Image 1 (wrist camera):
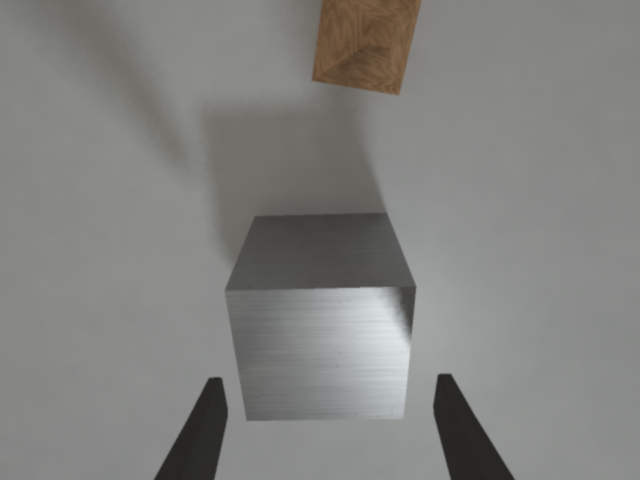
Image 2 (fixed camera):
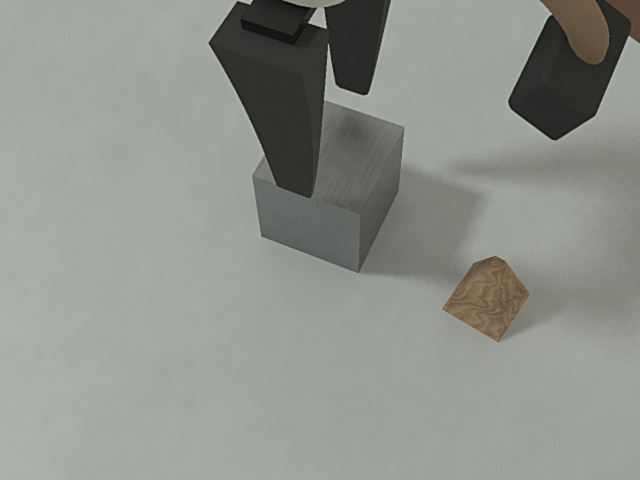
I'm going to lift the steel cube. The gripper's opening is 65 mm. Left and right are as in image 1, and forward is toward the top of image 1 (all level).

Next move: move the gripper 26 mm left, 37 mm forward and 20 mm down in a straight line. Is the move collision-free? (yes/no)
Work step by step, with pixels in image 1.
Path of the gripper's tip: (329, 392) to (246, 256)
Height above the table: 70 mm to 50 mm
After 30 mm, a finger hits the steel cube at (384, 289).
Answer: no
